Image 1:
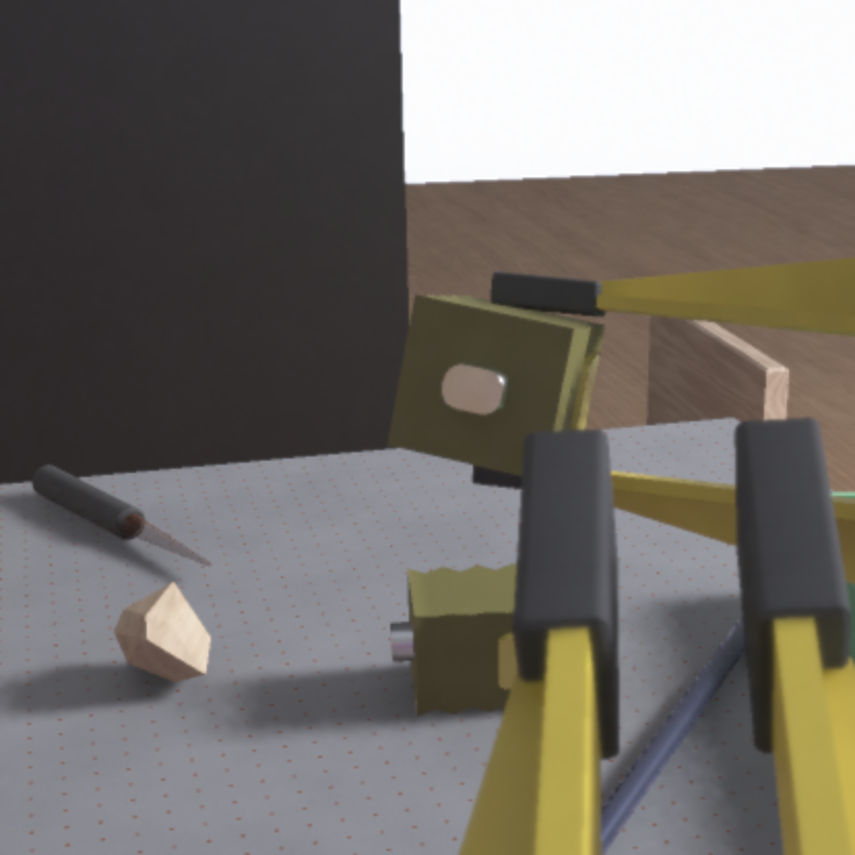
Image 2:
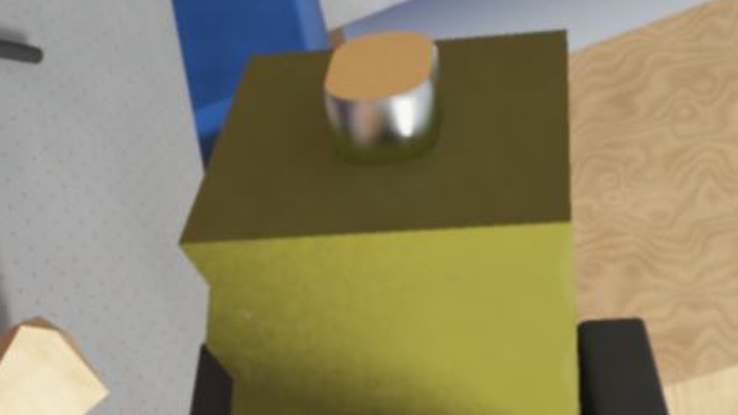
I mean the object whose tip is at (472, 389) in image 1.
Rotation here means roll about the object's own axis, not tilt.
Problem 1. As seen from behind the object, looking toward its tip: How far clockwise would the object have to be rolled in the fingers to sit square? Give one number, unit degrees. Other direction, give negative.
6

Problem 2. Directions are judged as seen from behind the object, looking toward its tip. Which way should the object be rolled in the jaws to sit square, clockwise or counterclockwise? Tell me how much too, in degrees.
6 degrees clockwise

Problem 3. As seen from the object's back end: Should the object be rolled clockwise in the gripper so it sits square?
Yes

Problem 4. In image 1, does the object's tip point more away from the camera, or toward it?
Toward

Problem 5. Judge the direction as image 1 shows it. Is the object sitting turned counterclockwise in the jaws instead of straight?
No
